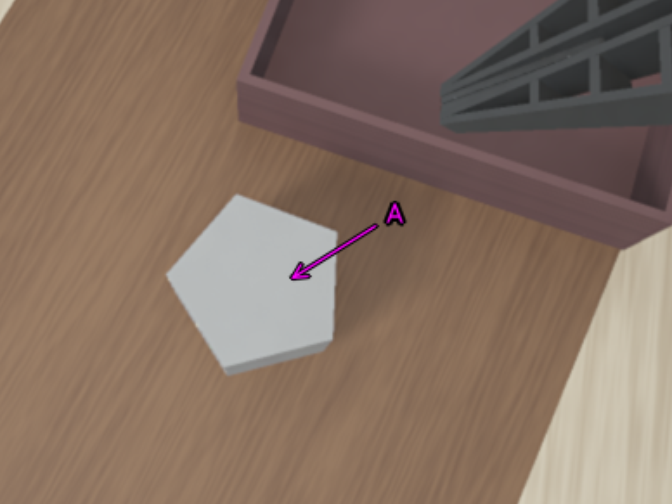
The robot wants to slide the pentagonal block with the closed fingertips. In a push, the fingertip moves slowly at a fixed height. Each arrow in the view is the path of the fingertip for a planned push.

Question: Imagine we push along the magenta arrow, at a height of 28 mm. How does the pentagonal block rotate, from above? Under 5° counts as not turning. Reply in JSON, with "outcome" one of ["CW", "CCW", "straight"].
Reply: {"outcome": "straight"}
